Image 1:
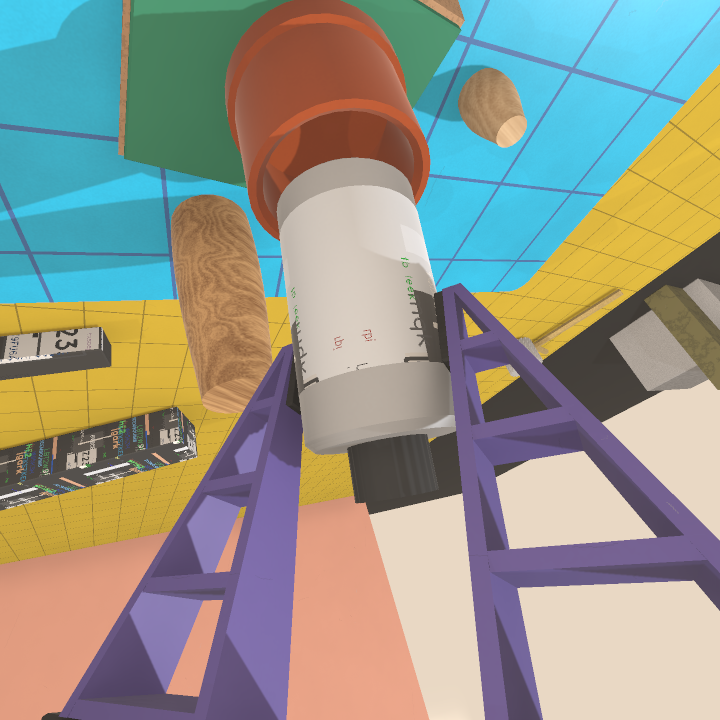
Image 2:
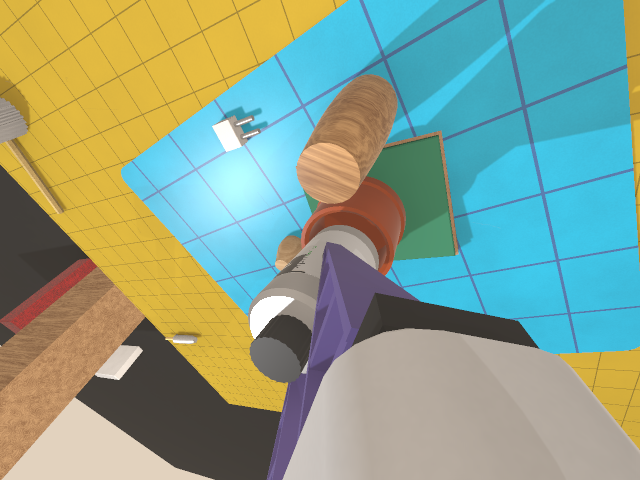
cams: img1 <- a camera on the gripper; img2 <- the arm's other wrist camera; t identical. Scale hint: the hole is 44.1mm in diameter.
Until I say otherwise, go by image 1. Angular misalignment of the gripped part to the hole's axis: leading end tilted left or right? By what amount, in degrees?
Right, 5 degrees
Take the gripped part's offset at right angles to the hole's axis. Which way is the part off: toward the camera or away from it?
Toward the camera, 1.1 mm.
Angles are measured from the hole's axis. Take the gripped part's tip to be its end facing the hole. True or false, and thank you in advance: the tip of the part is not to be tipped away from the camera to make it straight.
False
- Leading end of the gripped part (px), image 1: (344, 204)
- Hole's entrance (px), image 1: (342, 190)
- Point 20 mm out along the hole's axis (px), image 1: (358, 244)
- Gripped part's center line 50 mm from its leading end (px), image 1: (375, 376)
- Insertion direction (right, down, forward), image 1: [-0.24, -0.89, 0.39]
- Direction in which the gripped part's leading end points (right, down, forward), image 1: [-0.16, -0.94, 0.29]
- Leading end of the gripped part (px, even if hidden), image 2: (344, 256)
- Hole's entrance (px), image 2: (345, 249)
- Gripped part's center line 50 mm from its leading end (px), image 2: (307, 311)
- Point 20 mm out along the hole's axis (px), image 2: (335, 271)
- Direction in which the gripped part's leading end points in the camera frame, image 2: [0.36, -0.40, 0.84]
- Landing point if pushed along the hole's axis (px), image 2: (347, 250)
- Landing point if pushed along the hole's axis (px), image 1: (339, 188)
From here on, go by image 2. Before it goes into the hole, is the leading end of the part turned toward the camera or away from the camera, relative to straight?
away
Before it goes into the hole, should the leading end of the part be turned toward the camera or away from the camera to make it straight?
toward
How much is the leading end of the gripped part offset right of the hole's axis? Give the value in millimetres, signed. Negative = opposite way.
1.2
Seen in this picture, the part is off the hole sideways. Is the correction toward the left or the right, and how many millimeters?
Toward the left, 1.2 mm
